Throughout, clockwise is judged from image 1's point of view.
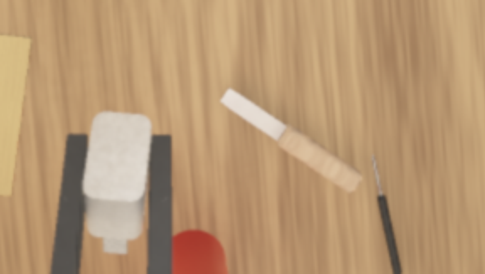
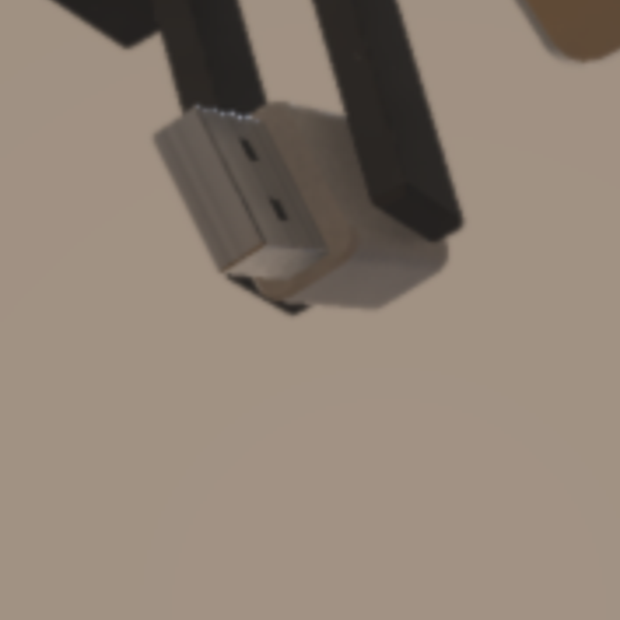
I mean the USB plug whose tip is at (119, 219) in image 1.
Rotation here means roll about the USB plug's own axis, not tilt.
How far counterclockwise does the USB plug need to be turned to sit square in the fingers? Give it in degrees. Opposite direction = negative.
5
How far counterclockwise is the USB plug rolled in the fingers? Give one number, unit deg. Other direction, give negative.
-5
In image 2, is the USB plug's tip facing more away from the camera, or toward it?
Toward
